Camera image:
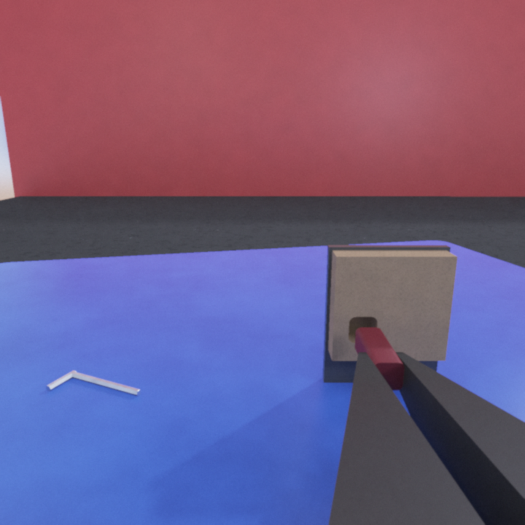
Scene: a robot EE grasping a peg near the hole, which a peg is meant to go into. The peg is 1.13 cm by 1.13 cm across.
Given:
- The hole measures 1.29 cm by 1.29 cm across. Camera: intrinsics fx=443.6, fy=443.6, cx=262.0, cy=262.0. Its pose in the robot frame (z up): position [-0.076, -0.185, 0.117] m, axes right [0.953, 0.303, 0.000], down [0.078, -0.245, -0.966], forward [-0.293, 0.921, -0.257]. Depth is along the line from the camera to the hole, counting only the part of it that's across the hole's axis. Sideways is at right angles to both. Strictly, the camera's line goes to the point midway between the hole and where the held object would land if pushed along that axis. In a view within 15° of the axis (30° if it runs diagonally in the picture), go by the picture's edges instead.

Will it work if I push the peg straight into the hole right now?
Yes. It's lined up and straight, so guide it straight in.

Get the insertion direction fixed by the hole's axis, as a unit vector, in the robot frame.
[-0.30, 0.95, 0.00]

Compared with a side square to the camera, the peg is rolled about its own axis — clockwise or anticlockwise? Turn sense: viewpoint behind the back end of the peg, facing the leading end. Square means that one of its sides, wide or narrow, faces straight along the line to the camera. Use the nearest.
Clockwise

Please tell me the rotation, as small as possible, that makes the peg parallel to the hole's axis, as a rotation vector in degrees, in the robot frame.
[0, 0, 0]

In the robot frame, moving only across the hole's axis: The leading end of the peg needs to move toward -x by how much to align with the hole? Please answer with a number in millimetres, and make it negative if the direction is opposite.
0.0
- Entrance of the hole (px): (362, 330)
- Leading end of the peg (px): (368, 339)
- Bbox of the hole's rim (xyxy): [348, 316, 377, 343]
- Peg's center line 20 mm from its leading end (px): (379, 361)
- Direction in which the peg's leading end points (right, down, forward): [0.00, -0.26, 0.97]
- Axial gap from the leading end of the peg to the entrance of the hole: 10.4 mm
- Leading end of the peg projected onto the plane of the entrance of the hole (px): (362, 329)
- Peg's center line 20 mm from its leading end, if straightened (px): (379, 361)
